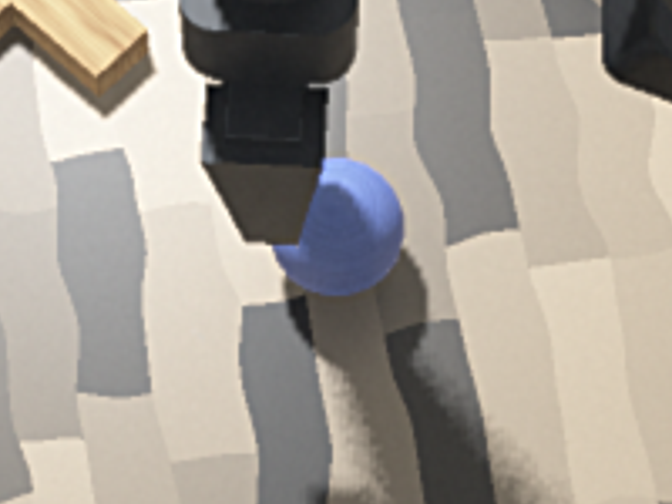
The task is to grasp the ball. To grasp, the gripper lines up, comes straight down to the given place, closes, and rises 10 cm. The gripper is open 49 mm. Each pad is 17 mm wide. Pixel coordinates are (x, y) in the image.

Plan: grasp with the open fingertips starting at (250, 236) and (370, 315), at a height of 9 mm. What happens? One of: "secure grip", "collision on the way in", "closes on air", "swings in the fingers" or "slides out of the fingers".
secure grip
